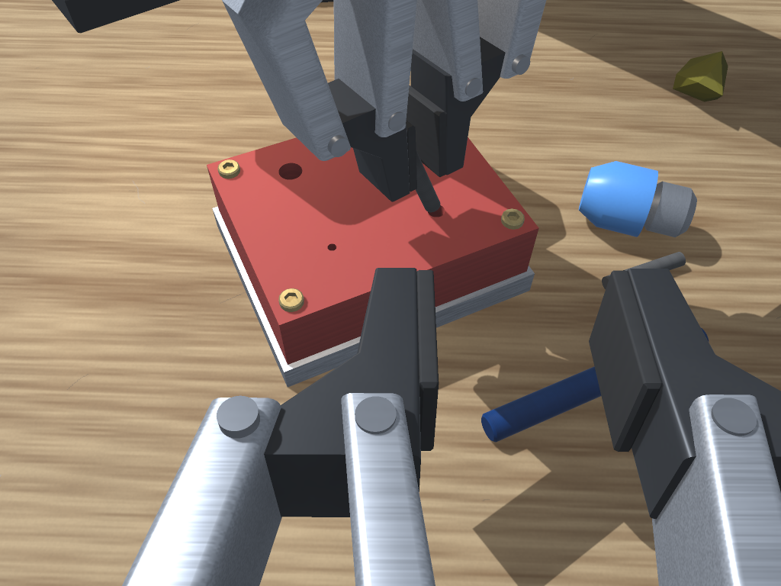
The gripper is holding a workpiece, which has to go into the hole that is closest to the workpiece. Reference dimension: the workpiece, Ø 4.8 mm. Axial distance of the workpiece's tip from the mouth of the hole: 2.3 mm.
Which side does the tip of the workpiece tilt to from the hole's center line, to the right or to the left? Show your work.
Tip at (432, 205)
10 mm back along its center line: (422, 184)
If it were straight, that would be at (434, 180)
The difference has a component of 11.9 px to the left
At about 3.64 px/mm, that's 11.9 / 3.64 = 3.3 mm
Its top leans asin(3.3 / 10) = 19° that way, so its tip points to the right
Answer: right
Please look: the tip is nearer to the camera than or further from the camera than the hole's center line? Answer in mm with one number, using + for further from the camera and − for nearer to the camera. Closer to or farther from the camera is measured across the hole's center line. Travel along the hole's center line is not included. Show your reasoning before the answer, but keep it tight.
Tip at (432, 205), hole at (436, 210)
Gap along the axis ≈ 2.3 mm
Pushed straight in, it lands at (432, 211)
Its miss has a component of 0.7 px nearer to the camera
Scale that way ≈ 2.57 px/mm
Offset = 0.7 / 2.57 = 0.3 mm
Answer: -0.3
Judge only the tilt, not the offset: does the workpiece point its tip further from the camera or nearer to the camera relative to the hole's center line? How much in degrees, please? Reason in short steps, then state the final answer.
Tip at (432, 205)
10 mm back along its center line: (422, 184)
If it were straight, that would be at (434, 180)
The difference has a component of 3.0 px nearer to the camera
At about 2.62 px/mm, that's 3.0 / 2.62 = 1.1 mm
Its top leans asin(1.1 / 10) = 6° that way, so its tip points further from the camera
Answer: further, 6 deg
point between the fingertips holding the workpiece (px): (411, 169)
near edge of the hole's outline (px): (435, 217)
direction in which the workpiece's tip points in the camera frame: [0.33, 0.48, 0.81]
